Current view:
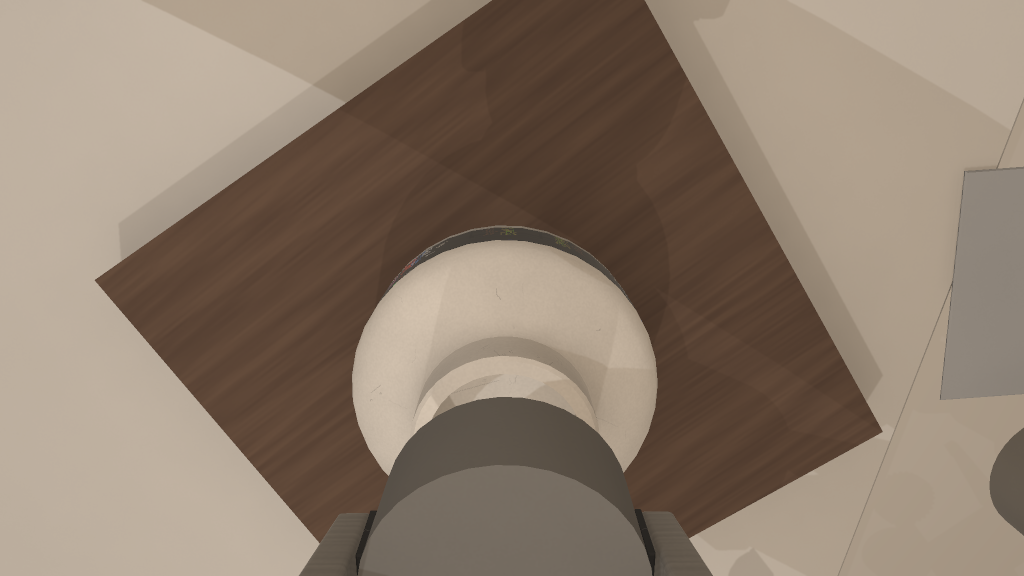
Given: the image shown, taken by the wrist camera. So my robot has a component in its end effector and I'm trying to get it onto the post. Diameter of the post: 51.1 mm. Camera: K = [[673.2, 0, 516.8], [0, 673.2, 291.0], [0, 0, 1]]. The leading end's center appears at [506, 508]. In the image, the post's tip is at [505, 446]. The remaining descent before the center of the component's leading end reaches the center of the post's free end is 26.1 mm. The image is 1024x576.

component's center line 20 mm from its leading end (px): [505, 565]
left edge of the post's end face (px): [413, 447]
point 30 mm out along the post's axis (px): [504, 512]
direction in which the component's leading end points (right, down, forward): [0.00, -0.27, 0.96]
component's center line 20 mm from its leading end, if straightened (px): [507, 565]
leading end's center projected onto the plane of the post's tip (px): [506, 451]

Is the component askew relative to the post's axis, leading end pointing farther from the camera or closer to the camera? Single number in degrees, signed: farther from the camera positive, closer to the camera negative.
0

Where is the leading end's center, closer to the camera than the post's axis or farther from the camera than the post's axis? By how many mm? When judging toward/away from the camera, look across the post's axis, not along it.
farther, 1 mm

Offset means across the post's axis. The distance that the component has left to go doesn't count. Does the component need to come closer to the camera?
Yes.

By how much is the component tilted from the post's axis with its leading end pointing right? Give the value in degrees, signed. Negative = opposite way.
+1

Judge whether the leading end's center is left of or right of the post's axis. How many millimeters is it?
0 mm
